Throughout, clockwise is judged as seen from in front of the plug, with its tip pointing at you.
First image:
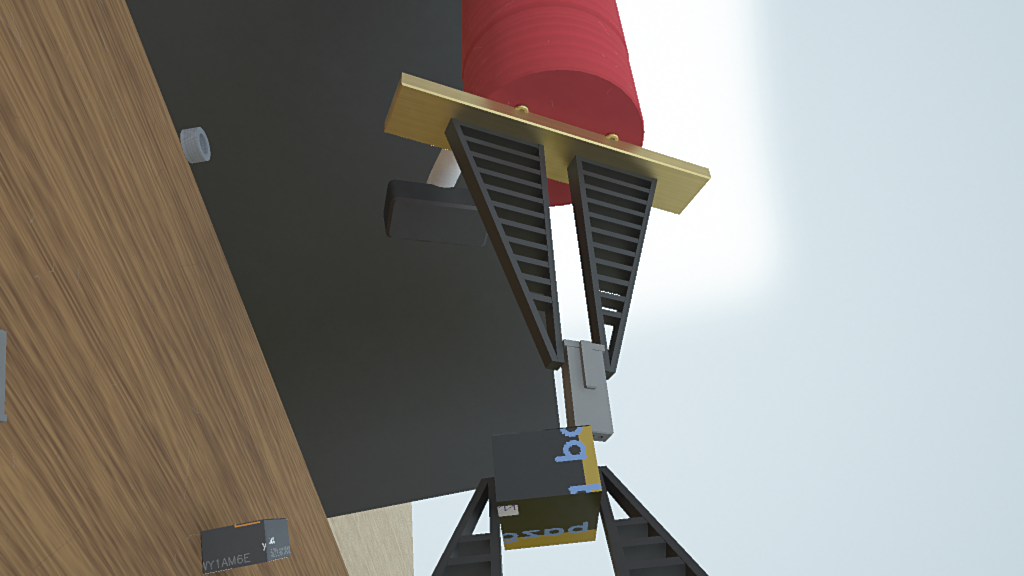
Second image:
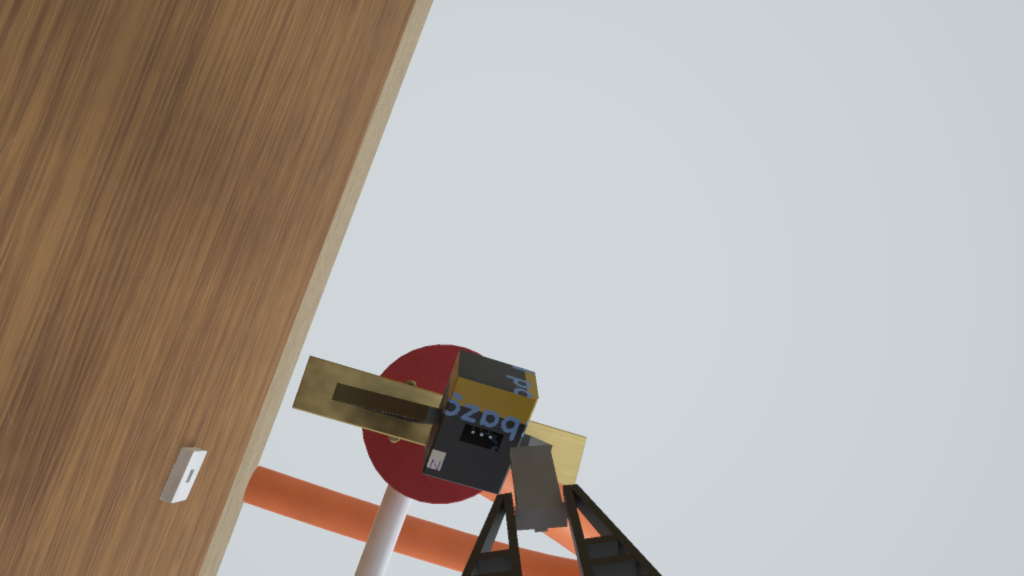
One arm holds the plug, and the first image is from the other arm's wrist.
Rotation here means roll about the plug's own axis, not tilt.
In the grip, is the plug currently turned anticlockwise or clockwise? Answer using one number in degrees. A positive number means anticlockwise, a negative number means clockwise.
4
